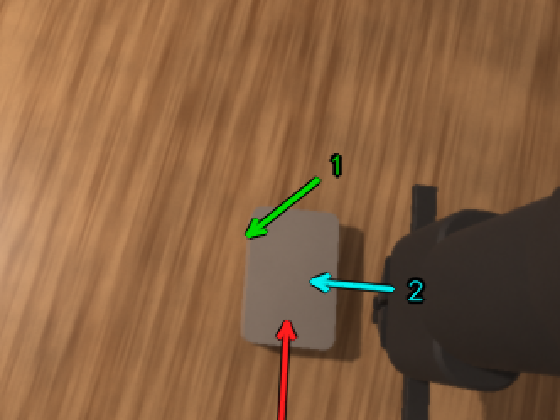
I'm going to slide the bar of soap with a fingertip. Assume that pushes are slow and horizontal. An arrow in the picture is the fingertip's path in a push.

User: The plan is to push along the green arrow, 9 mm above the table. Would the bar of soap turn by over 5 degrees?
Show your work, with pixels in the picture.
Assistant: The push goes from (317, 180) to (249, 234).
In the picture, it goes mostly left.
The center of mass is at (288, 278).
The push's line passes above the center of mass.
Pushing left, above the center of mass, turns it counterclockwise.
Answer: Yes.
